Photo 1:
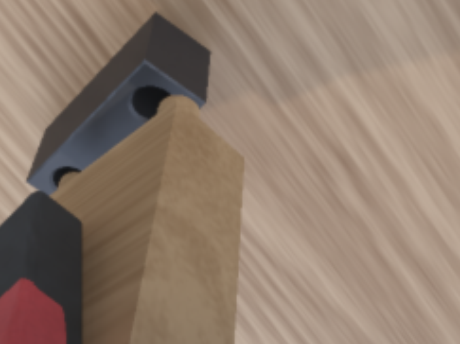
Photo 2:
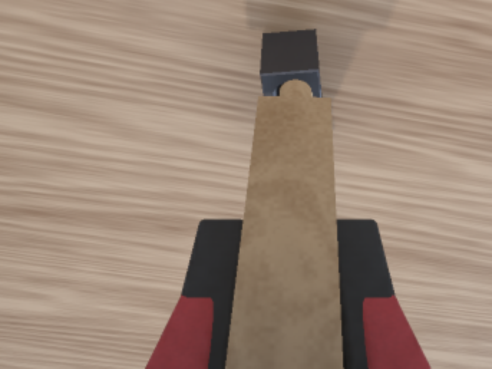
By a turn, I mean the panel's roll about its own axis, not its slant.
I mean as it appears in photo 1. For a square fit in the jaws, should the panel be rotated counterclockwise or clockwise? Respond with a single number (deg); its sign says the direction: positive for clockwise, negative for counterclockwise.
0.0

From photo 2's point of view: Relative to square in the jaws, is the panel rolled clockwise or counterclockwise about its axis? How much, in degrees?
0.0°
